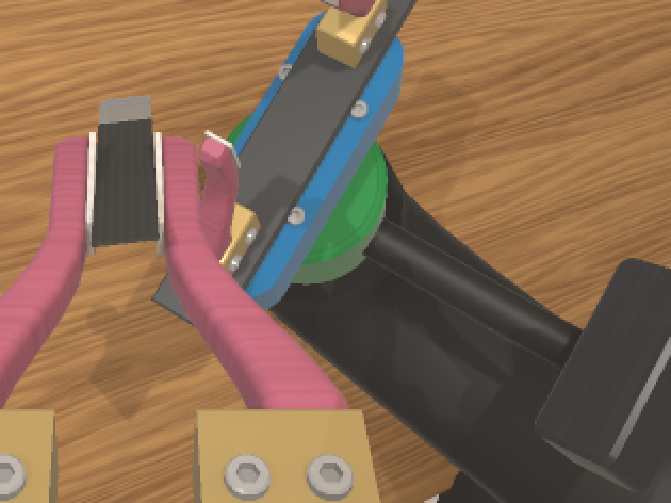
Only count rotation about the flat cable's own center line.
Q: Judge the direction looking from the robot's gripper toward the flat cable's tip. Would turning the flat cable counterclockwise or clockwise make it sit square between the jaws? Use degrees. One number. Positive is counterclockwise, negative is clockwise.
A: -7.0
